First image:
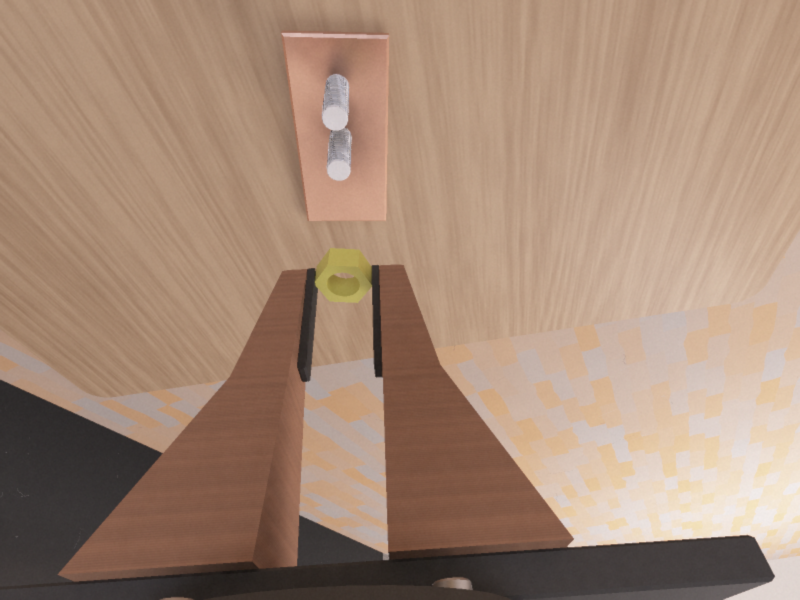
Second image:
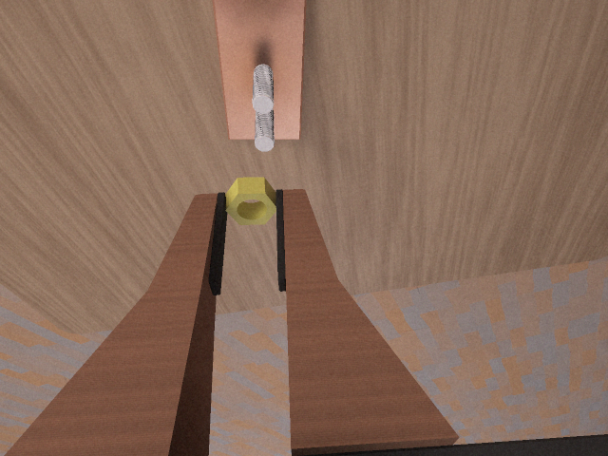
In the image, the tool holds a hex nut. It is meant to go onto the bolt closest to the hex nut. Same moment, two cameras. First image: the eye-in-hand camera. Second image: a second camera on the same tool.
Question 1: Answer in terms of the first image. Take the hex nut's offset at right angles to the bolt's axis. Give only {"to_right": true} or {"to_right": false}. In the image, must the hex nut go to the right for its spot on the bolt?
{"to_right": false}
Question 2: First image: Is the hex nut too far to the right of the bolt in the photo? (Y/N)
Y
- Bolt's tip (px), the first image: (338, 170)
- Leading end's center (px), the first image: (345, 266)
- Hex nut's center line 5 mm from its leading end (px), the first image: (343, 279)
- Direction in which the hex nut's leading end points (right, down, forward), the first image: [-0.01, -0.74, 0.68]
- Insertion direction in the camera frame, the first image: [-0.06, -0.75, 0.66]
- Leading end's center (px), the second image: (251, 192)
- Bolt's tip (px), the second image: (263, 104)
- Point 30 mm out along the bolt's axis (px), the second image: (262, 157)
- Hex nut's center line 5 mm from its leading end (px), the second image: (251, 205)
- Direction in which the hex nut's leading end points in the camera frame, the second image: [-0.11, -0.76, 0.64]
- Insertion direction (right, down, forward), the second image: [-0.06, -0.75, 0.66]
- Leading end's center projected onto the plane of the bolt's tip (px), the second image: (254, 105)
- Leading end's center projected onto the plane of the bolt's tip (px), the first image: (348, 170)
